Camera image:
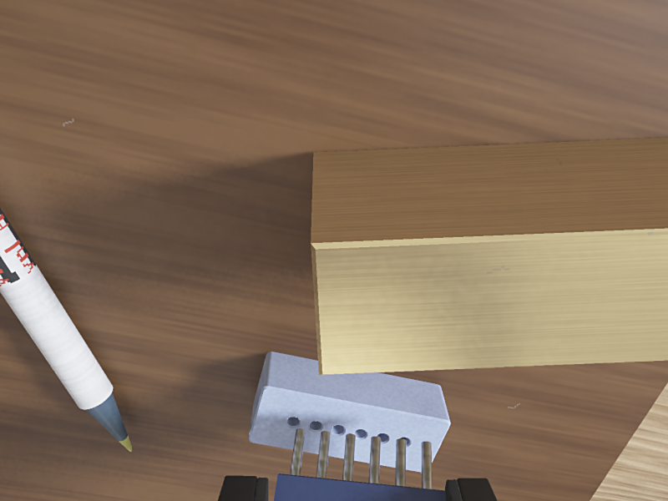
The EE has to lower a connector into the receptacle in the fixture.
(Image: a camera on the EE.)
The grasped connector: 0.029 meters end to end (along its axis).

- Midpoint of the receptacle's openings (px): (349, 432)
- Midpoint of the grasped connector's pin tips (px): (363, 436)
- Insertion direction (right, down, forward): [-0.02, -0.48, 0.88]
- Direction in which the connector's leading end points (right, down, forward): [0.09, -0.77, 0.63]
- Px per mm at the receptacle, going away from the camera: 3.3
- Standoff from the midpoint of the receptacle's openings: 8.7 mm
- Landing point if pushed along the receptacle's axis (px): (360, 406)
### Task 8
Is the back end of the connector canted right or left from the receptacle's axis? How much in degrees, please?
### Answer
Left, 7.8°
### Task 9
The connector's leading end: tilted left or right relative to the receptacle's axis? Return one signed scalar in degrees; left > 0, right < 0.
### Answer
-7.8
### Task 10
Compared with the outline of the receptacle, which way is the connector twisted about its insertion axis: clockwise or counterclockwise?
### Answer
It's twisted counterclockwise.
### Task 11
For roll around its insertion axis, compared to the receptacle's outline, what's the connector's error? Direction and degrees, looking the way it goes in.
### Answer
Counterclockwise 12.6°
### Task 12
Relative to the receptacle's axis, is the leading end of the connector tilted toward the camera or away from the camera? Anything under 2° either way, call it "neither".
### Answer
Toward
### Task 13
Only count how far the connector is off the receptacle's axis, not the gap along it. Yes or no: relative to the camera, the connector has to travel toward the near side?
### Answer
No
